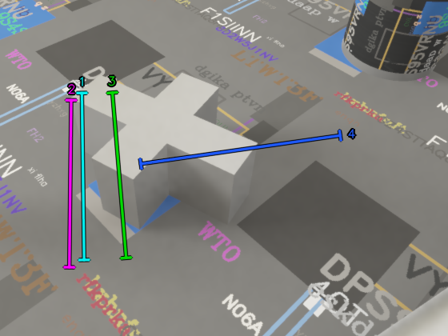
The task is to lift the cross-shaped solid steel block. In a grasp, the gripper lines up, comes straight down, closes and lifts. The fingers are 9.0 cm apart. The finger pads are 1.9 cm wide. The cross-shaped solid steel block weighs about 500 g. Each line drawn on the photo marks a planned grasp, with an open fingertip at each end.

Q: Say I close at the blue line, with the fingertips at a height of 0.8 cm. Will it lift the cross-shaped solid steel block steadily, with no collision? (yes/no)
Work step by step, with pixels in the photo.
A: Open fingertips: (140, 163) and (340, 135)
Way in: a finger hits the cross-shaped solid steel block at (136, 129).
Answer: no
